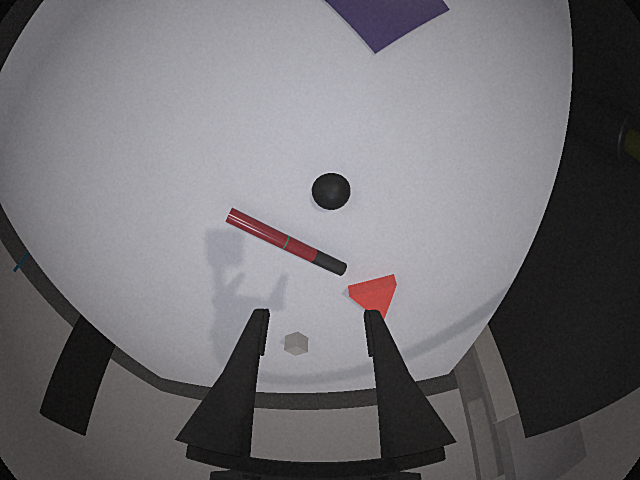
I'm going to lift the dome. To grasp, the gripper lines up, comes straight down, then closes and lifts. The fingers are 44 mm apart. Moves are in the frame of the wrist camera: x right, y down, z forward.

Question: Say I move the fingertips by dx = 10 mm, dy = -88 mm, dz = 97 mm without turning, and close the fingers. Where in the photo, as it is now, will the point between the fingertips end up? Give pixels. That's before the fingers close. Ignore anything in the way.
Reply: [329, 176]

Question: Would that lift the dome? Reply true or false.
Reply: false
